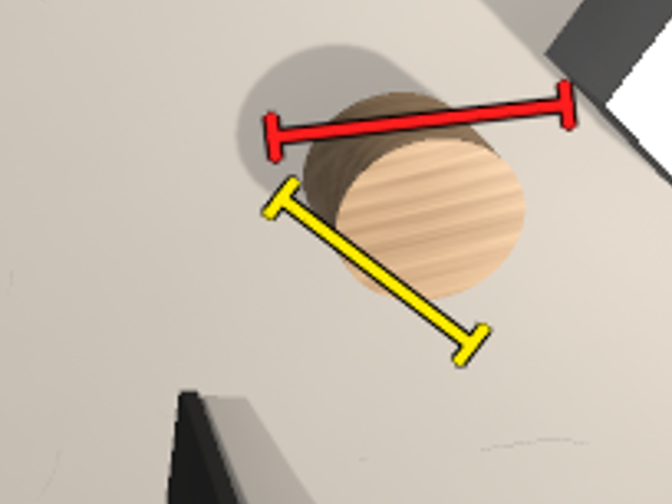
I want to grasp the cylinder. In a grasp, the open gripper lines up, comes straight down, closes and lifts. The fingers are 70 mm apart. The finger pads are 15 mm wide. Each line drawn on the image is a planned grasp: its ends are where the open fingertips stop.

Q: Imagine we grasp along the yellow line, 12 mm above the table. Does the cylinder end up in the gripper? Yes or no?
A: No
